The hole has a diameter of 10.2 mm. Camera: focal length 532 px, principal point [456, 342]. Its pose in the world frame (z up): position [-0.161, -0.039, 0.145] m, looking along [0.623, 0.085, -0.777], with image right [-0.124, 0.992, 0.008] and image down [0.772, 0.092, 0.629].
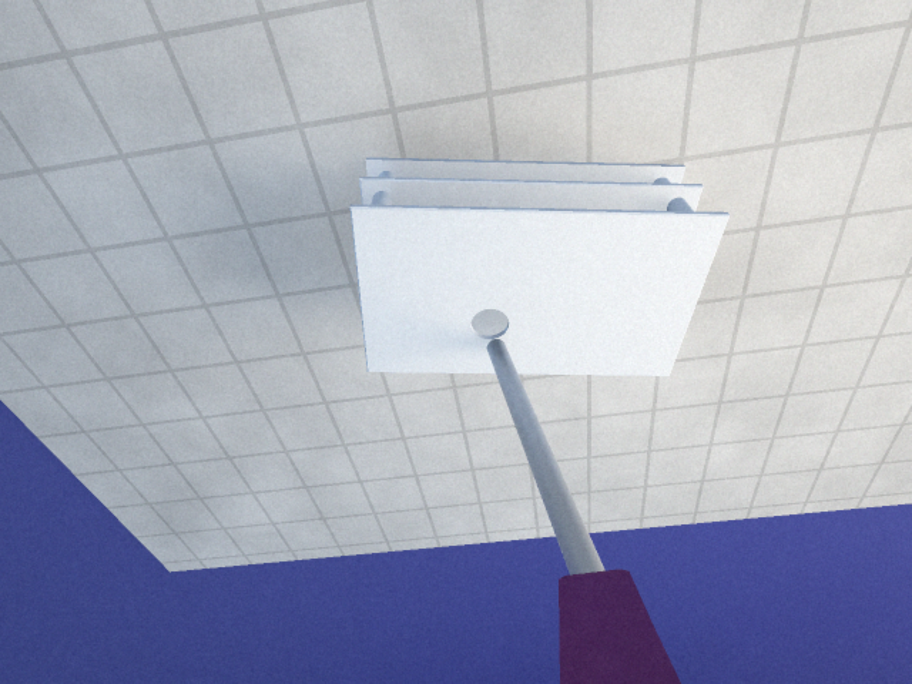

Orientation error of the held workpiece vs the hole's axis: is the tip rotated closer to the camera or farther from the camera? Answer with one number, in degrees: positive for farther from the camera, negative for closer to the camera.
10.7

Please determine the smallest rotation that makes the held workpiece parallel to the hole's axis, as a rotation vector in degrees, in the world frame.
[5, 12, 0]

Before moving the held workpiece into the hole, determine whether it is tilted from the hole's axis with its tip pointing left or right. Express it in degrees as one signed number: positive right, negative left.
-7.9

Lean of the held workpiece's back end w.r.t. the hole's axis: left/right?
right

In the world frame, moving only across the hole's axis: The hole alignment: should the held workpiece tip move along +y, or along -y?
-y

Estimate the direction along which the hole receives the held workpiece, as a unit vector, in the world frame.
[0.00, 0.00, -1.00]

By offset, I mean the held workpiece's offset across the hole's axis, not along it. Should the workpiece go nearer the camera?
Yes

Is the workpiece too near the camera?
No

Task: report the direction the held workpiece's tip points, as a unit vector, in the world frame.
[0.21, -0.09, -0.97]

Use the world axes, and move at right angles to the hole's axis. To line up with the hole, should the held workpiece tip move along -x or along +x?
-x
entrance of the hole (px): [490, 324]
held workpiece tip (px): [496, 347]
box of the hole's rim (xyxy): [471, 309, 509, 339]
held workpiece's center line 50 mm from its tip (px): [545, 469]
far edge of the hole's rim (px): [491, 339]
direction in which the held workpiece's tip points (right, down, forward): [-0.12, -0.46, 0.88]
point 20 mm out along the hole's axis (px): [494, 375]
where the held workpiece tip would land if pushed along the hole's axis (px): [495, 343]
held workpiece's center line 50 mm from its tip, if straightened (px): [512, 506]
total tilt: 13.3°
